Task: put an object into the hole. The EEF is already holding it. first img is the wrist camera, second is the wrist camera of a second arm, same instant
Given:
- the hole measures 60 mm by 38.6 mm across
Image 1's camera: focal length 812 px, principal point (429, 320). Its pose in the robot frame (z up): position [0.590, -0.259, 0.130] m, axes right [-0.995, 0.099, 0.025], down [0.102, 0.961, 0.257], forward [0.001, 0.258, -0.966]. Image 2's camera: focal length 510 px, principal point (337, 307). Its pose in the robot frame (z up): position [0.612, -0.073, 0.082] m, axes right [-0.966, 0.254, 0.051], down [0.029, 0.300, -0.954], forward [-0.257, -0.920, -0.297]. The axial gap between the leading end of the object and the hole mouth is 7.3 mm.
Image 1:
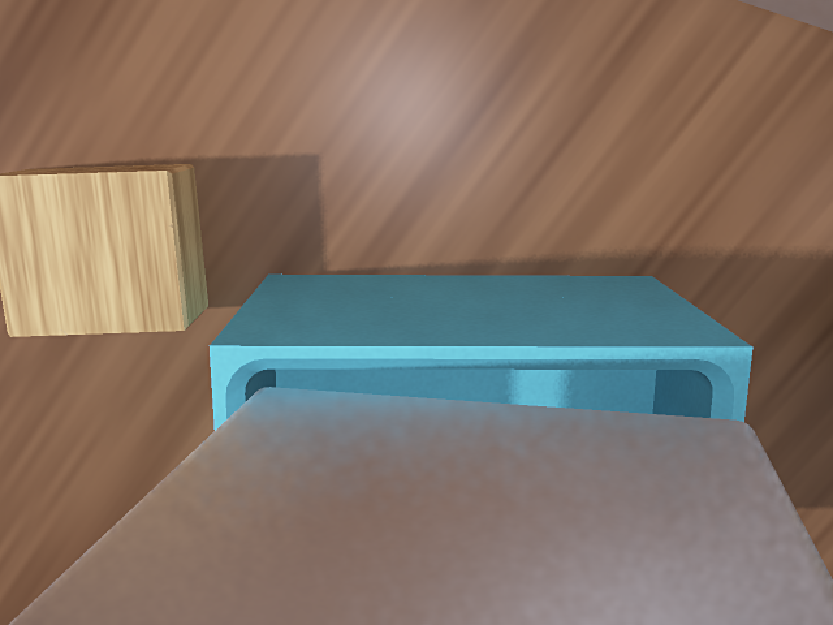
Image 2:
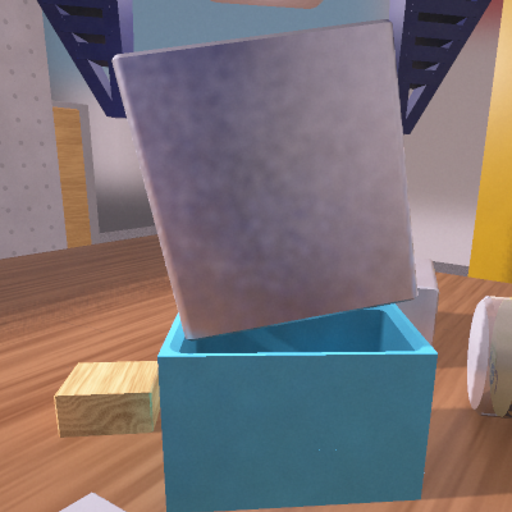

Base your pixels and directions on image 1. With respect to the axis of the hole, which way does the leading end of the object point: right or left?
right

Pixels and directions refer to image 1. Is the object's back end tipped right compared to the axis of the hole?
no

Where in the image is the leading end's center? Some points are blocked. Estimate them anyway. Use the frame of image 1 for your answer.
(488, 542)

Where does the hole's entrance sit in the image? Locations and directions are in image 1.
(478, 514)

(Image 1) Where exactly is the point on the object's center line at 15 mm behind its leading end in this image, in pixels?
(473, 618)

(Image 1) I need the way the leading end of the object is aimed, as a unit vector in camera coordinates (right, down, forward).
[0.17, -0.27, 0.95]

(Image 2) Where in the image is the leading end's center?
(299, 298)

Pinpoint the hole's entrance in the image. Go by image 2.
(296, 323)

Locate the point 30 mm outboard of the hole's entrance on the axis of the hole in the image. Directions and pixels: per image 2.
(299, 216)

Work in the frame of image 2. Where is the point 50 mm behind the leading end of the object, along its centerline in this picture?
(265, 107)

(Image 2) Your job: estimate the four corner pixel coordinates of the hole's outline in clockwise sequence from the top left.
(195, 302), (384, 303), (419, 348), (176, 350)

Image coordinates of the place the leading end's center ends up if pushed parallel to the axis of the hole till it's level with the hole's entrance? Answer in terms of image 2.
(298, 323)

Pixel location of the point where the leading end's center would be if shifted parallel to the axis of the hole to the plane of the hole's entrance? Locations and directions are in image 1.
(482, 513)
